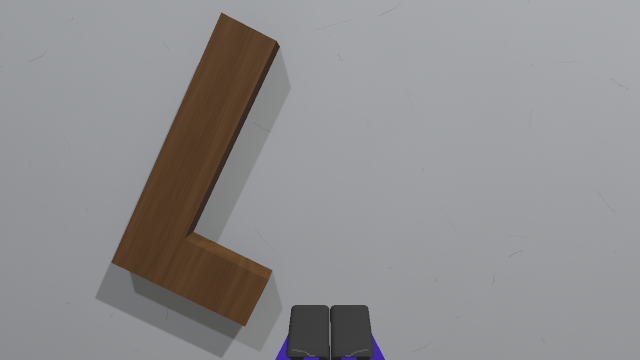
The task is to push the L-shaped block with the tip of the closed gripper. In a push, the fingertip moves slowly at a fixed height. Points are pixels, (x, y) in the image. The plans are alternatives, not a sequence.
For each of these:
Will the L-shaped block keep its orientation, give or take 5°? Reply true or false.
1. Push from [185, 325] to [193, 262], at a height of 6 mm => true
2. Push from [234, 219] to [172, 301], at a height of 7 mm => false
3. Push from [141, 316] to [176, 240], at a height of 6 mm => true
